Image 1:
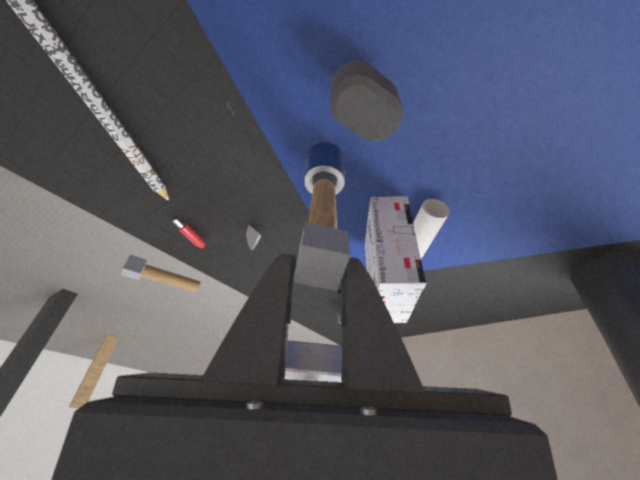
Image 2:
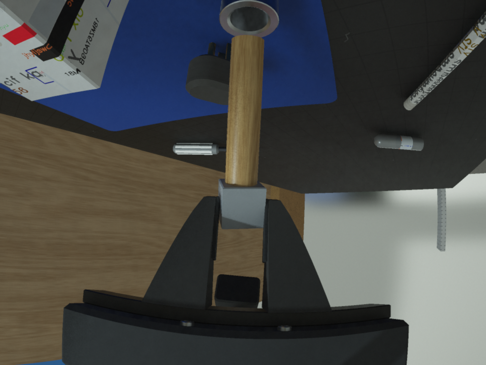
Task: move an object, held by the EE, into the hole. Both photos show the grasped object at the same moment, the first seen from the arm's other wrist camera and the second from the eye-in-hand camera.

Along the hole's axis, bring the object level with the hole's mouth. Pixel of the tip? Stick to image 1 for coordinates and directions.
(324, 179)
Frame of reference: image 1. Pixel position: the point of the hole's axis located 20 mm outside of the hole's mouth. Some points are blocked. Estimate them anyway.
(323, 204)
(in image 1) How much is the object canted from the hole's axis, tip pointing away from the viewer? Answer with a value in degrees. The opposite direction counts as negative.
21
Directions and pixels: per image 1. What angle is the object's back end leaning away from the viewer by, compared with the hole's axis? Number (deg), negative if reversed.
-21
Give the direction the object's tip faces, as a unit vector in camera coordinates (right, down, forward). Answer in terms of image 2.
[0.05, -0.98, -0.21]
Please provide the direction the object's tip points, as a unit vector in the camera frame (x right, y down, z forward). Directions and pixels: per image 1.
[0.03, -0.53, 0.85]
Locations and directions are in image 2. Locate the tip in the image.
(247, 40)
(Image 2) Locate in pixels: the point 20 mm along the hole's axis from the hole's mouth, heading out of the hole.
(247, 55)
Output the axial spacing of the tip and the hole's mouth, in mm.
9.5
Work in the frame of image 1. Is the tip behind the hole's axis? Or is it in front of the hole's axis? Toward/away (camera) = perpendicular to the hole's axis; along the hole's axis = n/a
In front
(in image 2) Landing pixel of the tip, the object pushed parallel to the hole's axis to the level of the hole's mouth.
(248, 25)
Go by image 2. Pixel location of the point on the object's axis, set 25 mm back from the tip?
(245, 94)
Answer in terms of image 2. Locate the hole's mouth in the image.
(248, 21)
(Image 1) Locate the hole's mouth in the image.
(324, 182)
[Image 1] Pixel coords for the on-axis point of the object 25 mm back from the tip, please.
(323, 206)
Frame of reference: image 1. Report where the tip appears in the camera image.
(324, 189)
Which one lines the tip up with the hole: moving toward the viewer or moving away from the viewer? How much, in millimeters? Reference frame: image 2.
2.6 mm toward
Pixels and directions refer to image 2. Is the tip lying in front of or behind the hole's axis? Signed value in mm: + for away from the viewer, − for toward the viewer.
2.6
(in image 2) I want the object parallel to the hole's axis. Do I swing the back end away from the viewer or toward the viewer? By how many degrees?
21° toward
